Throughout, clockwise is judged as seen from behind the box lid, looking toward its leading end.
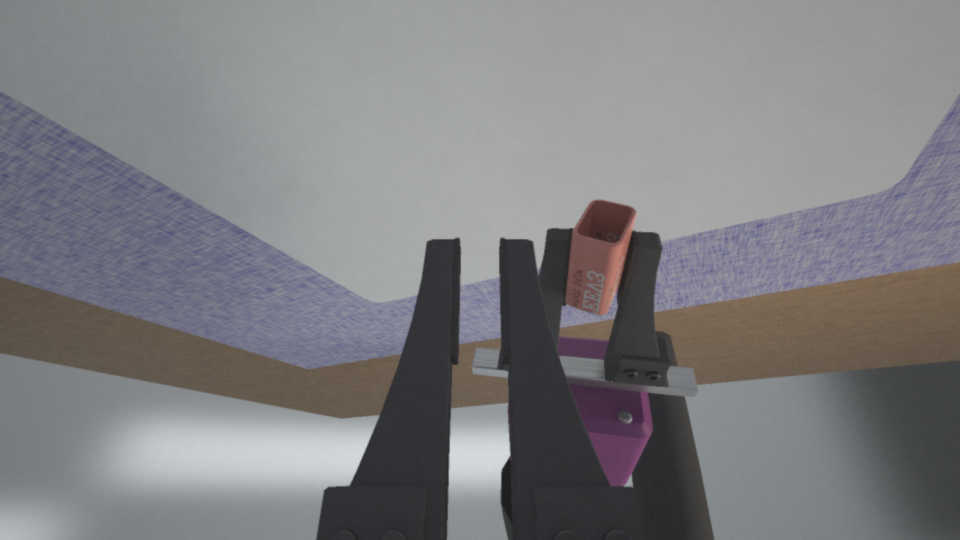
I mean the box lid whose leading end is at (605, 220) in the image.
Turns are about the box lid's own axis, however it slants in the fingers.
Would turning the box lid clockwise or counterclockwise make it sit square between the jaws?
Clockwise
